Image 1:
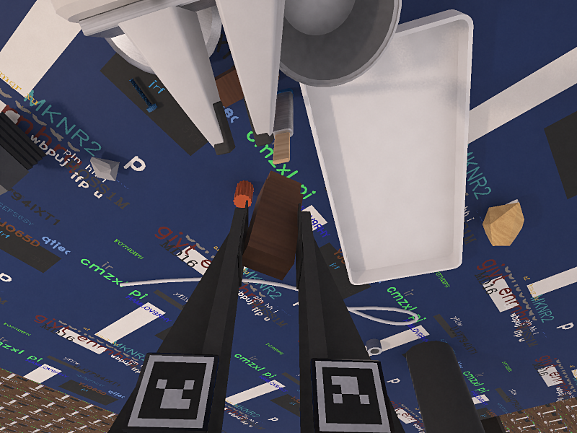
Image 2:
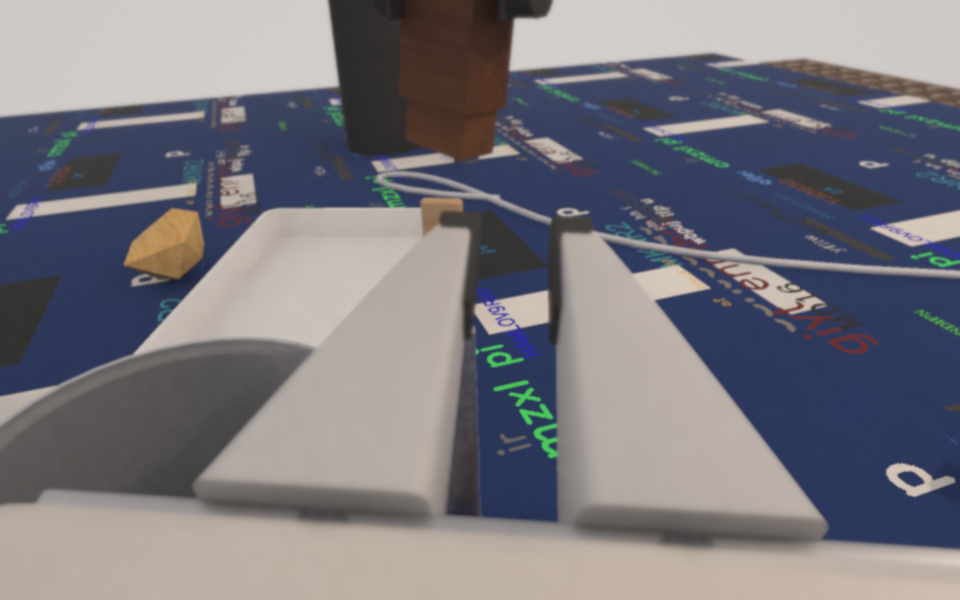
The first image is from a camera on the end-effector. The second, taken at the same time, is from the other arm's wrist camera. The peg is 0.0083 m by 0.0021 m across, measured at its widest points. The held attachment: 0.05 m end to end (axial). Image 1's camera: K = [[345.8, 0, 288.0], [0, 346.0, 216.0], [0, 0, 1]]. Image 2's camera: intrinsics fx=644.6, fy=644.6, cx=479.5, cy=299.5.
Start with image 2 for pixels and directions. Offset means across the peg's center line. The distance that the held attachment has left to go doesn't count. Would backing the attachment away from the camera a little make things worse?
Yes

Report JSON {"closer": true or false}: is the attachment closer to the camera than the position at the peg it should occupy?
{"closer": false}

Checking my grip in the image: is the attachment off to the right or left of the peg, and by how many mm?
Right, 2.0 mm

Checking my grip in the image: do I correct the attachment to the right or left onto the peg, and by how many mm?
Left, 2.0 mm

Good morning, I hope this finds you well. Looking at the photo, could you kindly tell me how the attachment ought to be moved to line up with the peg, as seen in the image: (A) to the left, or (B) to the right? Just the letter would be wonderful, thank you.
A

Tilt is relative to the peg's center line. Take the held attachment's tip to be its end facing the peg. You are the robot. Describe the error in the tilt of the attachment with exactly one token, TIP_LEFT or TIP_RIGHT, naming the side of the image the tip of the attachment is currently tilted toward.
TIP_LEFT

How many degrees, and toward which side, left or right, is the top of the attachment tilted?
6 degrees, right

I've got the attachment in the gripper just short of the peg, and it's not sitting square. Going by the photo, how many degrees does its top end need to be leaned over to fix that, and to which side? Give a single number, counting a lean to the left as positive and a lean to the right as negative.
6°
